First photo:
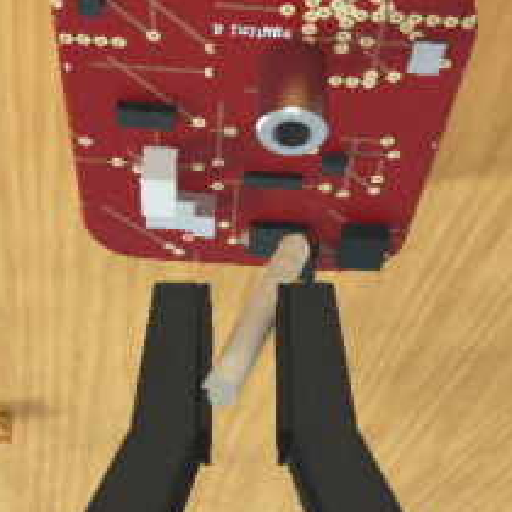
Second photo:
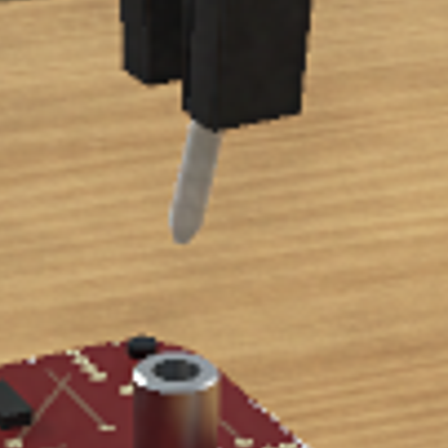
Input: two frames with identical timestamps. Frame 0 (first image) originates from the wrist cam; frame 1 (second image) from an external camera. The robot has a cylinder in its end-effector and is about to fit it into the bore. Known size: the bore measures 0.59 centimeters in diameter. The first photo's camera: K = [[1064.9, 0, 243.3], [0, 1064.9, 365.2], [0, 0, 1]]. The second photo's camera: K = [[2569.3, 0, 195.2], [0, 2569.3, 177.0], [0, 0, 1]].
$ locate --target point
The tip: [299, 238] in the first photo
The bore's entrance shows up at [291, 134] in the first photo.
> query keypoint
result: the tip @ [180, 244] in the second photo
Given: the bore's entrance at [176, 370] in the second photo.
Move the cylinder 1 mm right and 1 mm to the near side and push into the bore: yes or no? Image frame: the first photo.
No. That move goes the wrong way. Tilt the cylinder's rear end 15° right and 25° to the far side, pivoting on its tip. Move the cylinder 1 mm left and 1 mm to the near side. Then push it straight in.

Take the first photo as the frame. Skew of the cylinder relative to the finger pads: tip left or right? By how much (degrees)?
Right, 18°
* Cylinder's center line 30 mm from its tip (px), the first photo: [230, 370]
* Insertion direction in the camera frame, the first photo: [0.04, -0.90, 0.44]
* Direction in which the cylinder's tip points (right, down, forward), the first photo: [0.30, -0.60, 0.74]
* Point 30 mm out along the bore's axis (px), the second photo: [179, 137]
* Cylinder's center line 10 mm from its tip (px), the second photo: [199, 160]
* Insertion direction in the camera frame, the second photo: [-0.02, 0.92, 0.38]
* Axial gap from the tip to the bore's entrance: 17 mm
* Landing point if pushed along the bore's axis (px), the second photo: [178, 376]
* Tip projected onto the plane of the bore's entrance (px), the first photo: [301, 137]

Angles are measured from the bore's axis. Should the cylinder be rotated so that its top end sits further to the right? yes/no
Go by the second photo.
no

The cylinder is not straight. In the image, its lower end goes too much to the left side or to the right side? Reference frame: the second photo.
left
